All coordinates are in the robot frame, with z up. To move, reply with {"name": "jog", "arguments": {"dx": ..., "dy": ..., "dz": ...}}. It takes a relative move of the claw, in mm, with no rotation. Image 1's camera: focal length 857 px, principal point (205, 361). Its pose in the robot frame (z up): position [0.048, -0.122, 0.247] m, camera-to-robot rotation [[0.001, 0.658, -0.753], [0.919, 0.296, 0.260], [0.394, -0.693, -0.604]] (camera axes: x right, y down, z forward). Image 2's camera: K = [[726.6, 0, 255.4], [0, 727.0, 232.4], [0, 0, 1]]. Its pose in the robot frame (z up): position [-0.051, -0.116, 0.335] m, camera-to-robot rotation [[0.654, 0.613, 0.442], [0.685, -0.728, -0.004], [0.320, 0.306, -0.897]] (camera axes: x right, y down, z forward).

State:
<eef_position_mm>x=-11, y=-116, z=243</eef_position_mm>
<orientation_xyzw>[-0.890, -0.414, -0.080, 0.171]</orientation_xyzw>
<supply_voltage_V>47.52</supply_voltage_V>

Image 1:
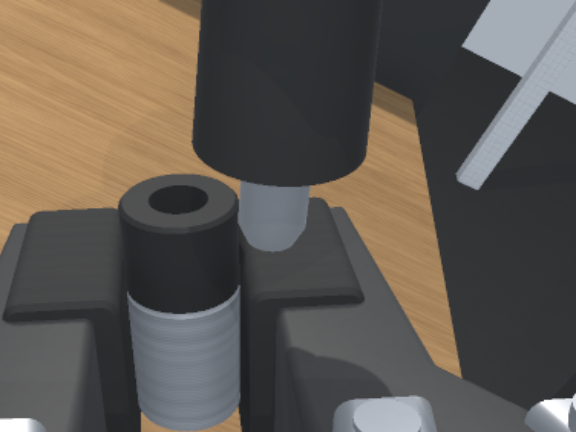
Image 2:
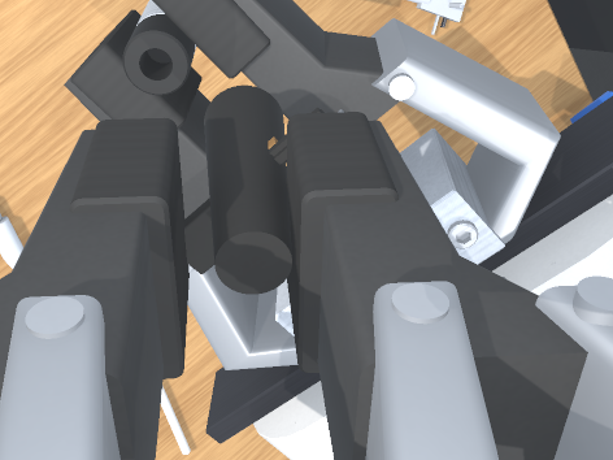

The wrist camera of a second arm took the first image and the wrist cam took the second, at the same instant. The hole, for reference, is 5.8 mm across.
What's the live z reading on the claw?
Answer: 243 mm
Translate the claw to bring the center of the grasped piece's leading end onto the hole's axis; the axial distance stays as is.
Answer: {"name": "jog", "arguments": {"dx": -14, "dy": -7, "dz": -4}}
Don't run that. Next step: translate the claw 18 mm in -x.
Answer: {"name": "jog", "arguments": {"dx": -18, "dy": 0, "dz": 0}}
